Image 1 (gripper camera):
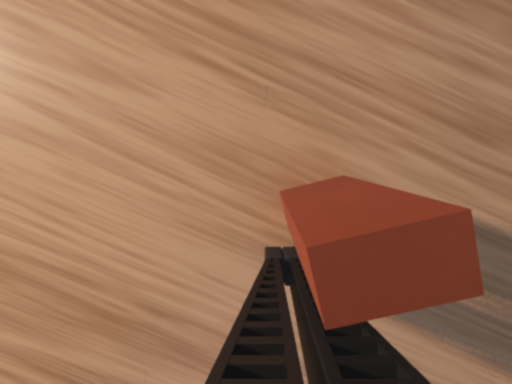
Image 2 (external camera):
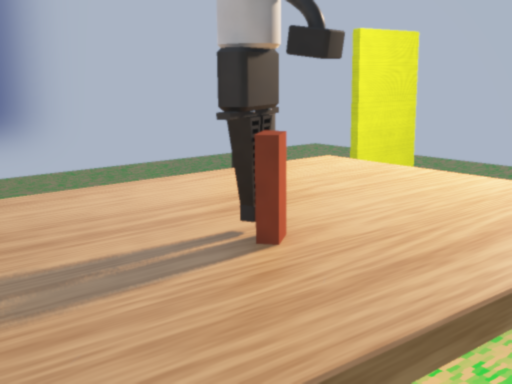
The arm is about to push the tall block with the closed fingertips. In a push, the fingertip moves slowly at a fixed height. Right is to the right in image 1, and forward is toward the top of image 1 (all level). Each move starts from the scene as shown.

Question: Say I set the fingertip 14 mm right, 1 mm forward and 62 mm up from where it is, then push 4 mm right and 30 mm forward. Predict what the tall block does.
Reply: It starts to tip over.

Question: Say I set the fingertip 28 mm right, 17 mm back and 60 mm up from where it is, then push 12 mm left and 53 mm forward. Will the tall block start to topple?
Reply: Yes.

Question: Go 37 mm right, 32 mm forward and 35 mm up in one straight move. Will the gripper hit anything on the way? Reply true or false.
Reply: true

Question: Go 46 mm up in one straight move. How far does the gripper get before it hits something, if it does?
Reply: All the way
